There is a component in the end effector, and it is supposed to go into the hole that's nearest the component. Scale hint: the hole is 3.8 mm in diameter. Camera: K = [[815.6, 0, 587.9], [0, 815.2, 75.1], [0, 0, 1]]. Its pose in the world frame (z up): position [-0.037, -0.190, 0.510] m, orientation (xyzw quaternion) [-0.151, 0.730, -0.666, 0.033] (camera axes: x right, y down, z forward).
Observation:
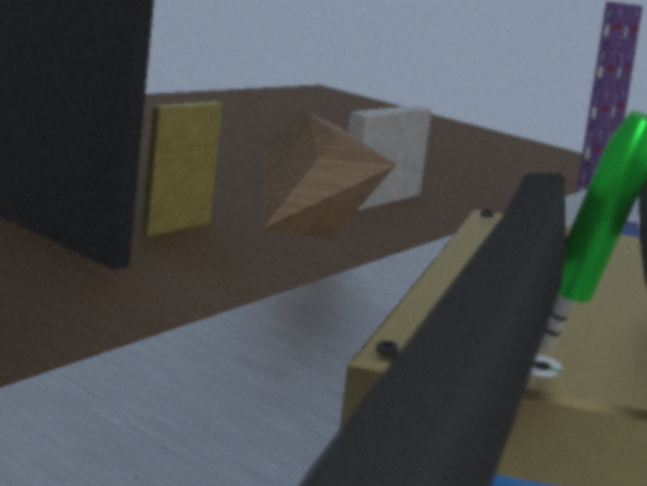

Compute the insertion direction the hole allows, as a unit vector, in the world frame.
[0.00, 0.00, -1.00]

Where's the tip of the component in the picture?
(544, 348)

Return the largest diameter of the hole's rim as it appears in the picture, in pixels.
20 px

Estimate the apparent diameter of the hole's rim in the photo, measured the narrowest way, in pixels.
9 px

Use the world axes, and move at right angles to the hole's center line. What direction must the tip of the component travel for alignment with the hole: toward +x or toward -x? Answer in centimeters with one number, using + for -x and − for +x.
0.00

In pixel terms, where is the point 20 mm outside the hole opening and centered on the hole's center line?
(556, 267)

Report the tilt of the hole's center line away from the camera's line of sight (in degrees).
64 degrees

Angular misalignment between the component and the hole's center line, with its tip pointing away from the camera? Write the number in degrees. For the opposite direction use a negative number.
7

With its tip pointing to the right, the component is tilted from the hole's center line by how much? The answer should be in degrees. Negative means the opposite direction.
-13

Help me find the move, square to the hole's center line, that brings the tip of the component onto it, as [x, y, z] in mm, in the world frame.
[0.0, 0.0, 0.0]

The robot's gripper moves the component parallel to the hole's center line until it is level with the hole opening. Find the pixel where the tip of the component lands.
(541, 365)

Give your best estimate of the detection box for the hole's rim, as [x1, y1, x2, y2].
[531, 361, 551, 370]

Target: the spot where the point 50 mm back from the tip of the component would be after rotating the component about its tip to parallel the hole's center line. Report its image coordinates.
(583, 97)

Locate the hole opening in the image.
(541, 365)

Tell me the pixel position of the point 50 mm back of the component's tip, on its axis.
(644, 120)
